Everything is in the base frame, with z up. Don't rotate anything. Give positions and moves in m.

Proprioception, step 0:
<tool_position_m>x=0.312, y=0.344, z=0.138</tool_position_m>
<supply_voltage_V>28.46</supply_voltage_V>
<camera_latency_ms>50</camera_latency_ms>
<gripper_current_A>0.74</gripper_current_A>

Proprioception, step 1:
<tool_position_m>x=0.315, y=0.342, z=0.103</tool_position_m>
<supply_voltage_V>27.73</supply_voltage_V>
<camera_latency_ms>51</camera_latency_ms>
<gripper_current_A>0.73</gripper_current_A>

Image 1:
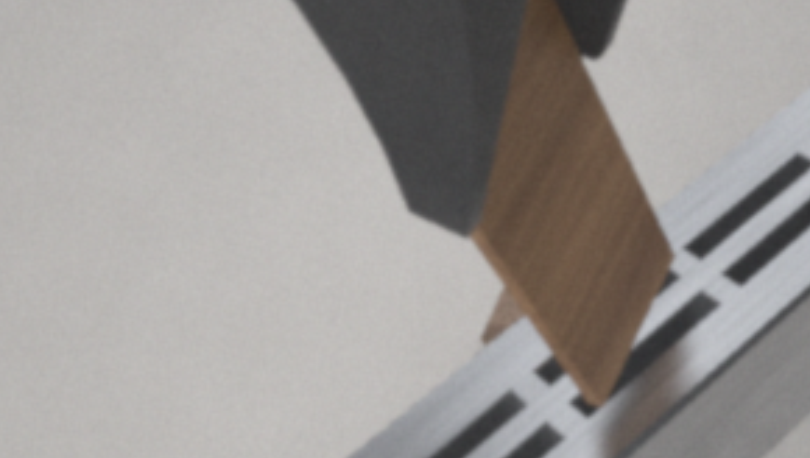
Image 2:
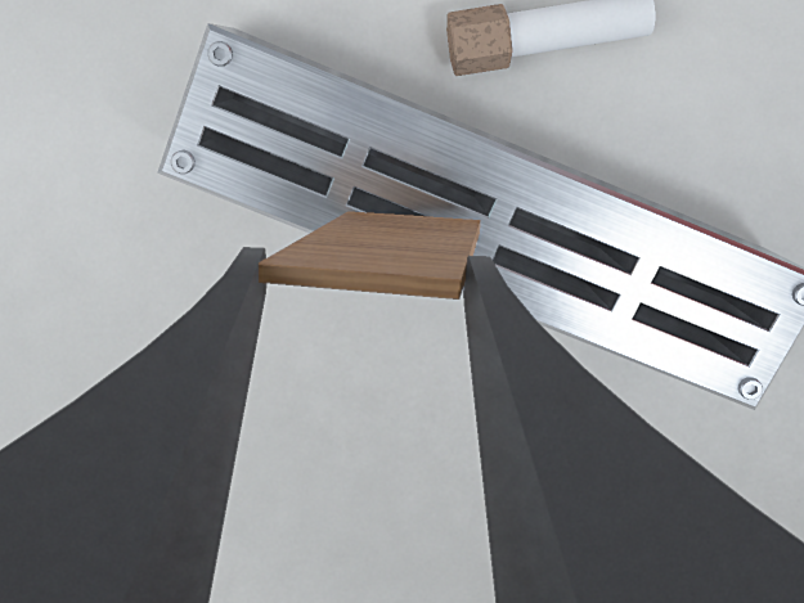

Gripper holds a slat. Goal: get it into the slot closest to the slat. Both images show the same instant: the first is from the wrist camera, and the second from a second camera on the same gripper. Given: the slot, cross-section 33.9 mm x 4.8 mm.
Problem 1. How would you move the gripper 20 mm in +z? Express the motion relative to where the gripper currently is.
x=0.000, y=0.000, z=0.020
